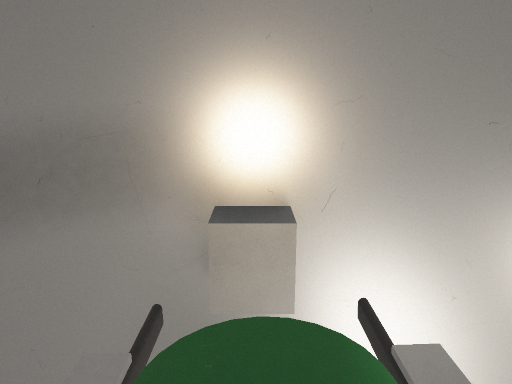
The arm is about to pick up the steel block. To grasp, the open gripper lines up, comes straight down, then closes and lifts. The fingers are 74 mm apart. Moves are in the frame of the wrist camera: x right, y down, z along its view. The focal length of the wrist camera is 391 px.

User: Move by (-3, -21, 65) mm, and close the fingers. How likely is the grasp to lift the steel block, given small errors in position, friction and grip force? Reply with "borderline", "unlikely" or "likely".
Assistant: likely

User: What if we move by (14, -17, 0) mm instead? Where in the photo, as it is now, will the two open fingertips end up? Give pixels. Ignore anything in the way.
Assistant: (199, 269) and (393, 263)

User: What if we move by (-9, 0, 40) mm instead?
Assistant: (163, 288) and (316, 284)

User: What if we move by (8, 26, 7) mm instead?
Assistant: (187, 373) and (373, 367)

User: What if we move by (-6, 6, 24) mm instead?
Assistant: (163, 311) and (330, 306)

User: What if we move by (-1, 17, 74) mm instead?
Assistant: (192, 303) and (322, 299)

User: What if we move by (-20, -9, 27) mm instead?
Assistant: (133, 276) and (297, 271)
